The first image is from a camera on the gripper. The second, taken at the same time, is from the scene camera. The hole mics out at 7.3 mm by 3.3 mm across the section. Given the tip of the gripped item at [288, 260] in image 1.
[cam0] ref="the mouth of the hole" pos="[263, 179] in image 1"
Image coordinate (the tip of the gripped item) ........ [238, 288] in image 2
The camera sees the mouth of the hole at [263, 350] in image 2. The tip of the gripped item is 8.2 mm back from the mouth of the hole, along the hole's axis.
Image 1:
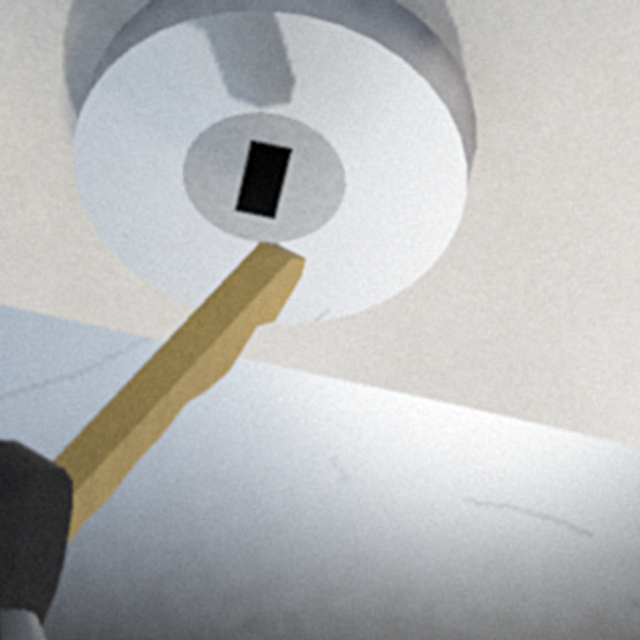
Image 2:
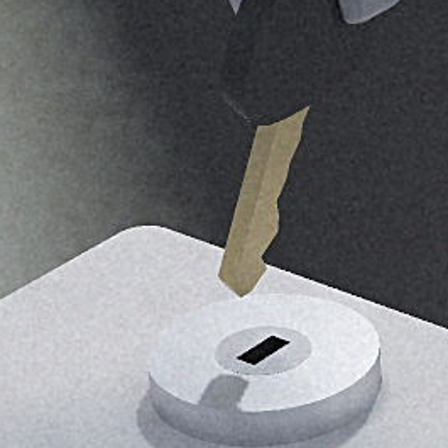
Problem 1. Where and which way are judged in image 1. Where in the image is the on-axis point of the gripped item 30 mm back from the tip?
[60, 506]
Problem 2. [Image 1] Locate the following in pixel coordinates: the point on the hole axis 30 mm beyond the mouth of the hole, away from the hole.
[182, 462]
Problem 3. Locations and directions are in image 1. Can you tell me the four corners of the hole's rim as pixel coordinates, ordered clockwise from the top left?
[250, 139], [293, 147], [275, 219], [234, 210]
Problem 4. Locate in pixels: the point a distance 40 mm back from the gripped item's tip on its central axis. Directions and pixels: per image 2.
[304, 48]
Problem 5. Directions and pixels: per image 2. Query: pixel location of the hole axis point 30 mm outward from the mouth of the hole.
[245, 143]
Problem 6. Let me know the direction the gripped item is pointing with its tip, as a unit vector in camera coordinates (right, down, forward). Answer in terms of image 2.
[-0.25, 0.68, 0.69]
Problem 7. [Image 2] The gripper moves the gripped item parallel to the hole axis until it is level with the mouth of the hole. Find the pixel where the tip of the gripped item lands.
[243, 343]
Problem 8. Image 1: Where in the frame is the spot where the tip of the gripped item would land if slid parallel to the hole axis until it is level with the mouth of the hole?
[307, 188]
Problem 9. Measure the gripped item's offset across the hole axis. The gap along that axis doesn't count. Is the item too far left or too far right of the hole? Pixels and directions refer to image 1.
right
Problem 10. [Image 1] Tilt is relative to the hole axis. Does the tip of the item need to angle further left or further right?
Further left
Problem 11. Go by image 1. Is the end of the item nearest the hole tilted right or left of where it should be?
right
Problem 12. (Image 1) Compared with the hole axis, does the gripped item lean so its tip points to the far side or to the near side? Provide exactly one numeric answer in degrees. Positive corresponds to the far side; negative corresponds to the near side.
-1
